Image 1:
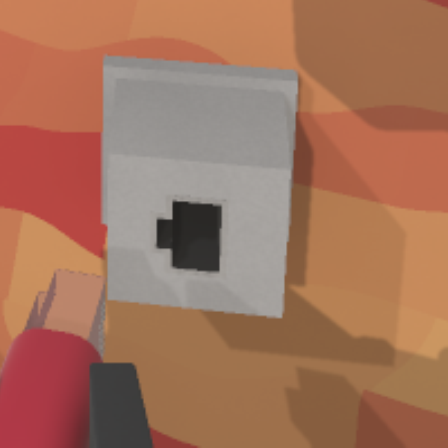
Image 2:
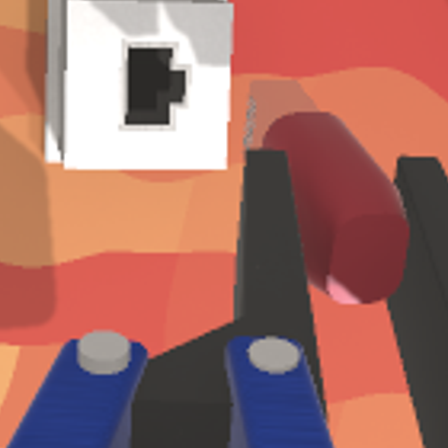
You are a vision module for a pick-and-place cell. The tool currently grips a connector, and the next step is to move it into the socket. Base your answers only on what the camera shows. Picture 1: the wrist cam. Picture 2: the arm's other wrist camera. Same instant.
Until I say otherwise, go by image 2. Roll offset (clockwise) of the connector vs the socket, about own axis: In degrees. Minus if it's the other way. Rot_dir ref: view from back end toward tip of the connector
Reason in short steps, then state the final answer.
Across its tip, its midline runs from [238, 117] to [297, 116]
Matched to the socket, that would run from [238, 117] to [297, 116]
So it's rolled about 0°
Answer: 0
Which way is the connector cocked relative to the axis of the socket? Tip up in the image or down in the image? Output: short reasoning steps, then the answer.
Tip at [267, 116]
30 mm back along its center line: [338, 217]
If it were straight, that would be at [322, 155]
The difference has a component of 64.0 px down in the image
At about 8.09 px/mm, that's 64.0 / 8.09 = 7.9 mm
Its back end leans asin(7.9 / 30) = 15° that way, so its tip points up in the image
Answer: up
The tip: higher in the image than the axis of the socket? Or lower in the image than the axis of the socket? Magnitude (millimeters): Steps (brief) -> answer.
Tip at [267, 116], socket at [148, 86]
Gap along the axis ≈ 16.7 mm
Pushed straight in, it lands at [244, 99]
Its miss has a component of 15.5 px down in the image
Scale that way ≈ 6.47 px/mm
Offset = 15.5 / 6.47 = 2.4 mm
Answer: 2.4 mm lower
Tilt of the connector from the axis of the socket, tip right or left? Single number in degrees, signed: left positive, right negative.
5
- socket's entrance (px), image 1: [196, 236]
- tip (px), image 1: [79, 315]
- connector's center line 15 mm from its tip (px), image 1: [56, 391]
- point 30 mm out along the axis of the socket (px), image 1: [195, 436]
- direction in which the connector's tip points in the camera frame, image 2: [-0.23, -0.47, 0.85]
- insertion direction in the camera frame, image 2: [-0.15, -0.23, 0.96]
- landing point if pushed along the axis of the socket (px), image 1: [91, 216]
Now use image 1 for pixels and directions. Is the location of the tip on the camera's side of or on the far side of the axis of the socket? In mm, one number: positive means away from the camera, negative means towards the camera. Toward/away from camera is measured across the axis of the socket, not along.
-1.3
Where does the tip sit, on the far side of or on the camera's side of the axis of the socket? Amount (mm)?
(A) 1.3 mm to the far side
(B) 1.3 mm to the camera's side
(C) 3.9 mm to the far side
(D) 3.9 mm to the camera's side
B
